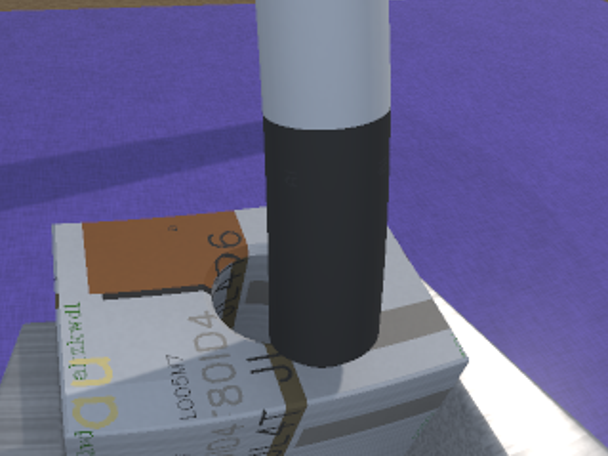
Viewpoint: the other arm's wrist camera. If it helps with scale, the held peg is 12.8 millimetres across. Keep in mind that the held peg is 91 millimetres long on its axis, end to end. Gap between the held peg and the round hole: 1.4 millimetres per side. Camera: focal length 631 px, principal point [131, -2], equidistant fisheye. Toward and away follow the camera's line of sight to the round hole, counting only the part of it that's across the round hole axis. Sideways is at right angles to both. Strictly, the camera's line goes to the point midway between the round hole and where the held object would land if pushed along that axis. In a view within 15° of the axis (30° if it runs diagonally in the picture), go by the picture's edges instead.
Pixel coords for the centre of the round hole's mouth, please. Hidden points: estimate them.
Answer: [271, 291]
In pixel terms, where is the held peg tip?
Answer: [323, 343]
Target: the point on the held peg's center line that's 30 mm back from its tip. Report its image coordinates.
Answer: [326, 102]
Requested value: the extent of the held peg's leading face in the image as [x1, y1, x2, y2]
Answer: [285, 320, 361, 367]
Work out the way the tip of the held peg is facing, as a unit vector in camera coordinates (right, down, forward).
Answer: [0.10, 0.99, 0.13]
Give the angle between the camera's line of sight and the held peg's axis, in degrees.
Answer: 50°
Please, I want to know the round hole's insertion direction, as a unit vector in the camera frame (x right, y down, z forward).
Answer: [-0.02, 0.92, 0.40]
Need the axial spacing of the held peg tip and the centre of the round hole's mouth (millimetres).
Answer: 2.3 mm
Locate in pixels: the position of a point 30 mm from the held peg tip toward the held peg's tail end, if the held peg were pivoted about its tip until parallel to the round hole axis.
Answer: [392, 138]
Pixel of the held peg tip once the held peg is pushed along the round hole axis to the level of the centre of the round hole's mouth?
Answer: [319, 354]
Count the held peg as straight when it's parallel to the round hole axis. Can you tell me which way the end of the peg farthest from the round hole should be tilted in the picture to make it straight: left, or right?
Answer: Right
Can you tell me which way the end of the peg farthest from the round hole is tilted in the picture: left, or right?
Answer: Left
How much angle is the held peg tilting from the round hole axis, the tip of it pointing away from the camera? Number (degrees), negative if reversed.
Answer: -12
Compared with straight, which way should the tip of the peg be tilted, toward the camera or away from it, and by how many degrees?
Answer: Away from the camera, 12°
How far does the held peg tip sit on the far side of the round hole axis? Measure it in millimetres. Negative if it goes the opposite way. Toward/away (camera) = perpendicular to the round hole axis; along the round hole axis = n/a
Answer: -8.0
